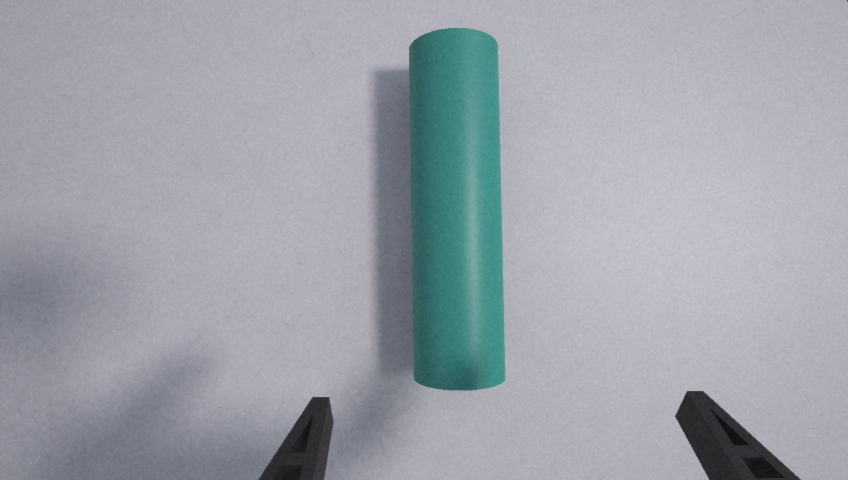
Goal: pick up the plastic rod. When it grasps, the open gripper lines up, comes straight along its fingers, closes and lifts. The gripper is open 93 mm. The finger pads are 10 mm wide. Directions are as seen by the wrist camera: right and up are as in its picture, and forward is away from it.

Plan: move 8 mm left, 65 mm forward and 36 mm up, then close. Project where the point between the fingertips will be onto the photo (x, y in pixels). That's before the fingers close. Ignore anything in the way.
[459, 259]

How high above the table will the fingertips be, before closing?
47 mm

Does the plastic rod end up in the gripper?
No
